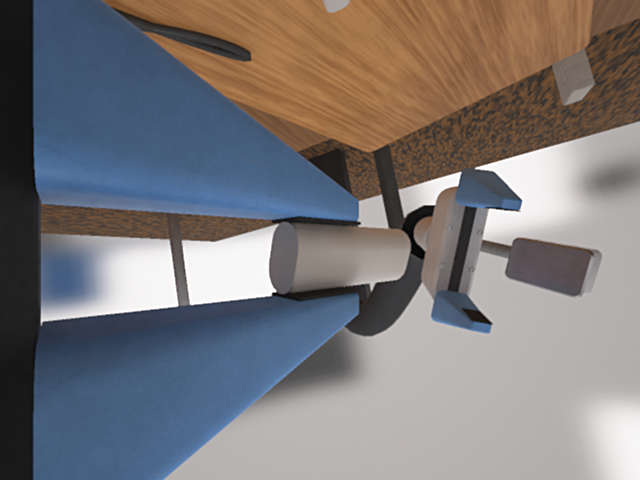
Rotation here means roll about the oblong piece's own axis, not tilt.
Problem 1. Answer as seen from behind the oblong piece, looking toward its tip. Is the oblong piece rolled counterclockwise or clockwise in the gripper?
Clockwise
